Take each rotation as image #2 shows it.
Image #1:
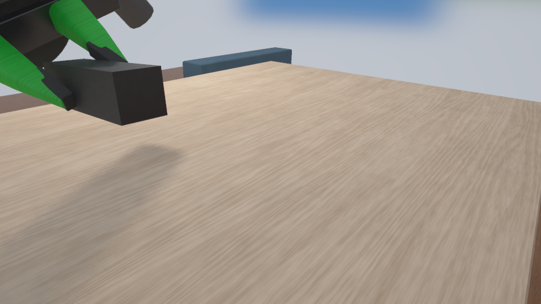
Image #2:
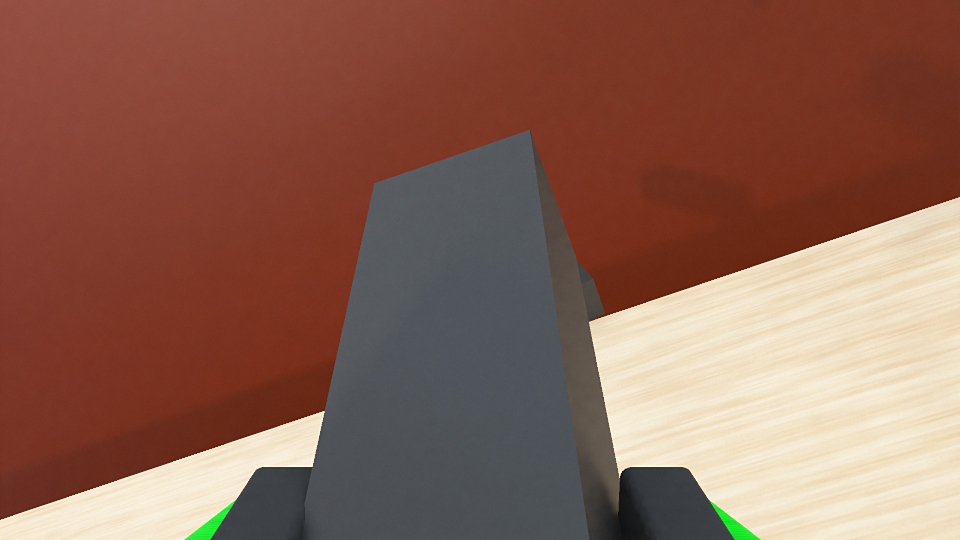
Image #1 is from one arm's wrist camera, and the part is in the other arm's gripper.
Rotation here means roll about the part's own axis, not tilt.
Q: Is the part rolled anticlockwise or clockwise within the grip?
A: Anticlockwise
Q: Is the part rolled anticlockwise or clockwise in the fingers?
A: Anticlockwise
